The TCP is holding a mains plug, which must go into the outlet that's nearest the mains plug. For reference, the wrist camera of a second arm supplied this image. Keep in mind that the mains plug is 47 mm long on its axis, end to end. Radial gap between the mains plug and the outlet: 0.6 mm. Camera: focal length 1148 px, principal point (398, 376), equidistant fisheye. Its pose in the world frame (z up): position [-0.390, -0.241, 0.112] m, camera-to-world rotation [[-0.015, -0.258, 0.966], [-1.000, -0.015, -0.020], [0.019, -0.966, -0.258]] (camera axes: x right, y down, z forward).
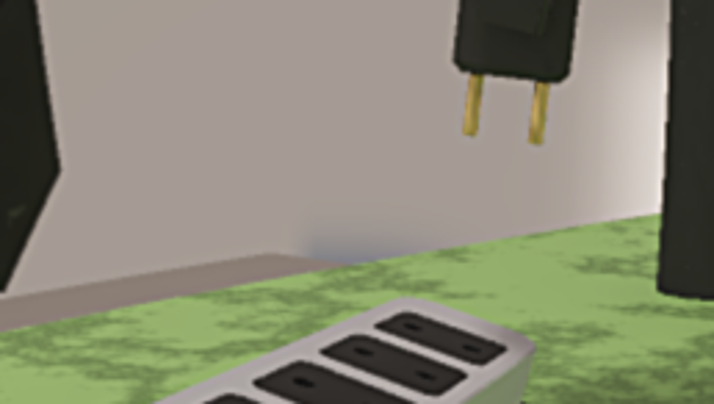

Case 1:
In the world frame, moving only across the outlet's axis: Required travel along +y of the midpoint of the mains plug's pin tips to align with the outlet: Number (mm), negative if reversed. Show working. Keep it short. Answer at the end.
Move right ≈ -2.2 mm, along [-0.11, -0.97, -0.22]
Move to the far side ≈ 6.3 mm, along [0.99, -0.13, 0.07]
y: -2.2 × -0.97 + 6.3 × -0.13 = 1.3 mm
So: 1.3
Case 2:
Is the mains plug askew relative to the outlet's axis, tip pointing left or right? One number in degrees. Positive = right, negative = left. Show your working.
Tip at (502, 140)
20 mm back along its center line: (510, 69)
If it were straight, that would be at (520, 71)
The difference has a component of 9.6 px left
At about 3.62 px/mm, that's 9.6 / 3.62 = 2.7 mm
Its tail end leans asin(2.7 / 20) = 8° that way, so its tip points right
So: 8
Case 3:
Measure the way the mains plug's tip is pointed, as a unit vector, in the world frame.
[-0.02, 0.09, -1.00]
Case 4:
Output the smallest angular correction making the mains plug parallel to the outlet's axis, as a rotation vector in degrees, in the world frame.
[7, -7, -1]
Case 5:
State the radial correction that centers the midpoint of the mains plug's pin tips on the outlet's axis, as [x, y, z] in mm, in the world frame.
[6.5, 1.3, 0.9]
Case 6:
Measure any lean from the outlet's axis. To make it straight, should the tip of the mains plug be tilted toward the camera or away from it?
The tip should be tilted 6° away from the camera.
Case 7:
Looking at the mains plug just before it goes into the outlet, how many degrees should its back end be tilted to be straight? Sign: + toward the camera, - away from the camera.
+6°
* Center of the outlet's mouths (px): (442, 337)
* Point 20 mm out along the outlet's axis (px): (458, 274)
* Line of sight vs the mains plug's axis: 89°
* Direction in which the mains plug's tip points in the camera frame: [-0.11, 0.97, 0.23]
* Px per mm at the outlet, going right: 3.4
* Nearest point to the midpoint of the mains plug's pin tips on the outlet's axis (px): (495, 135)
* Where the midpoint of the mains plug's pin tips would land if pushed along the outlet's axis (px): (447, 345)
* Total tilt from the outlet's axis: 10°
